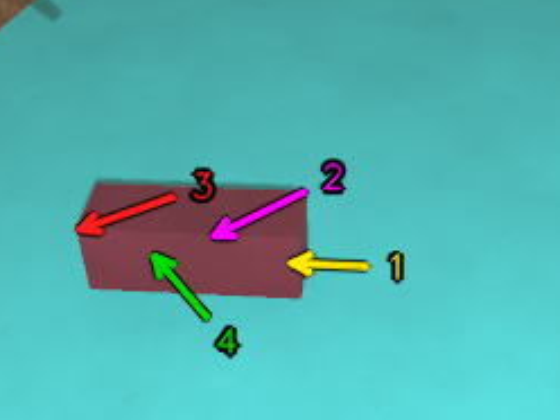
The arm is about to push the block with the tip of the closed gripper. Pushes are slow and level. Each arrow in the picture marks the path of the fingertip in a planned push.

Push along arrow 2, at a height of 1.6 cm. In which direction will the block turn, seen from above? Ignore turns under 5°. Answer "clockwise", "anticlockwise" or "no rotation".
clockwise
